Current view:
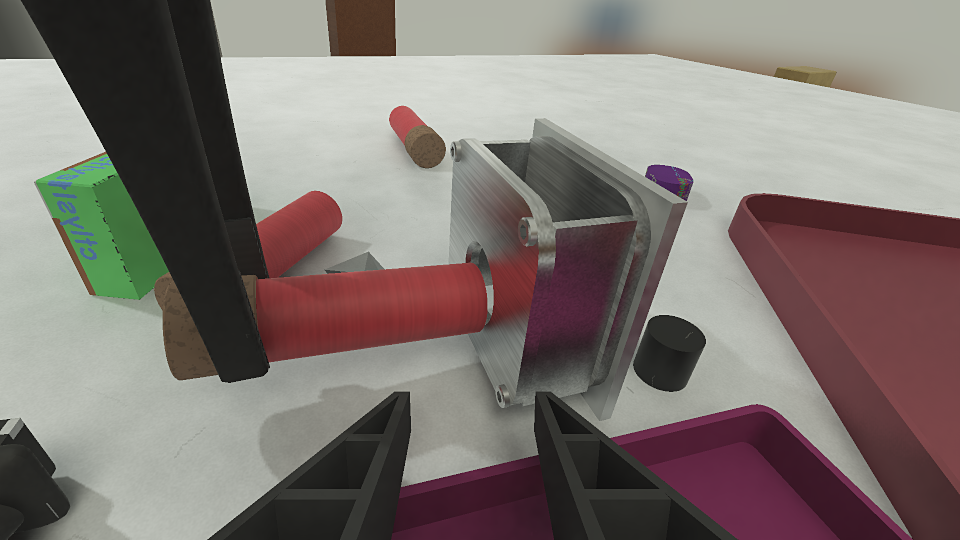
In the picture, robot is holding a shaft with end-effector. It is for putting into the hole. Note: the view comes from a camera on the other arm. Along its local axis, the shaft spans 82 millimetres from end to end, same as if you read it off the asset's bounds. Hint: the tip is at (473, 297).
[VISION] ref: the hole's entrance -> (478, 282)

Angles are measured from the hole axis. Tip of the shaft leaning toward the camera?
No

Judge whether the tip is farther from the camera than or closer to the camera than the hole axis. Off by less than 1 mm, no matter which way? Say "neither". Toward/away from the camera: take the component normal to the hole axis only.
Farther

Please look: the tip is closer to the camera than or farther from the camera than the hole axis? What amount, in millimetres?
Farther, 3.8 mm

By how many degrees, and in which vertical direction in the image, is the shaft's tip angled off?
2° down
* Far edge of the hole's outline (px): (467, 284)
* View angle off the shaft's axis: 68 degrees
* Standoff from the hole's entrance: 1.2 mm
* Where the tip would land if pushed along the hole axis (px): (476, 296)
